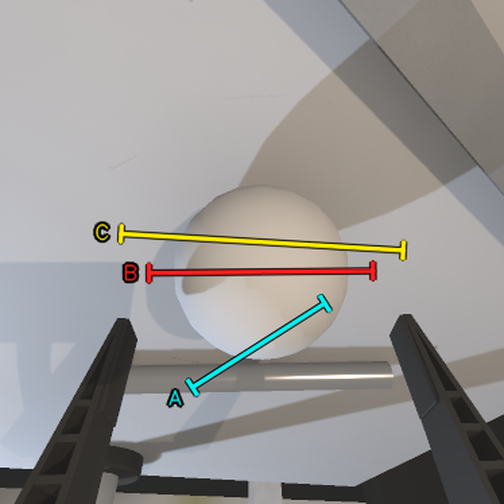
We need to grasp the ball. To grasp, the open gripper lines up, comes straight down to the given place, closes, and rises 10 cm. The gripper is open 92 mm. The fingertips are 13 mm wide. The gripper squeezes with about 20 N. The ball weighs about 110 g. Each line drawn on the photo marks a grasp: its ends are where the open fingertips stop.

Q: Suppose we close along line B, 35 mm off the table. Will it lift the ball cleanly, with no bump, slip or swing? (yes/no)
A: yes
